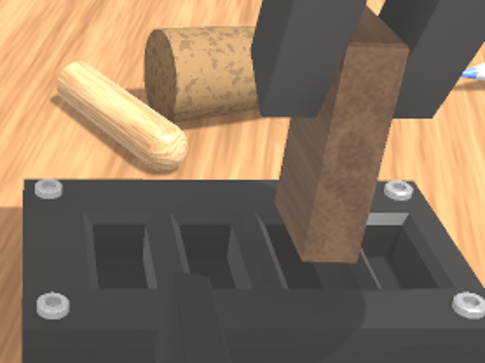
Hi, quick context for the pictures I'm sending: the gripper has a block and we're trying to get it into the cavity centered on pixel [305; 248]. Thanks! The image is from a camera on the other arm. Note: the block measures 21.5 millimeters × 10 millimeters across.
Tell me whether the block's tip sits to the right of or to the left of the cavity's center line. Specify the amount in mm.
Right, 1 mm

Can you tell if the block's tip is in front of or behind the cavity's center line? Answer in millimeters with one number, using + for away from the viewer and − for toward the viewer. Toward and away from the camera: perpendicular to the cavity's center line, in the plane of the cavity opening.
-8

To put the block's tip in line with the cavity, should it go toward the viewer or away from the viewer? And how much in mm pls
Away, 8 mm

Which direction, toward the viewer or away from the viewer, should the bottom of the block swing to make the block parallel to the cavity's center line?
Away

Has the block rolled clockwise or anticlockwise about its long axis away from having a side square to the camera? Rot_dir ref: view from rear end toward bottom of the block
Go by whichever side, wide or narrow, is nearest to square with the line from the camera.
Anticlockwise

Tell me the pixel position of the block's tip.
x=313, y=233

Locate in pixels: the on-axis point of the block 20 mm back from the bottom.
x=334, y=136

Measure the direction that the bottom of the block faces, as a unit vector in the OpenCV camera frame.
[-0.05, 0.86, 0.51]

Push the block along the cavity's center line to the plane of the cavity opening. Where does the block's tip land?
x=305, y=270
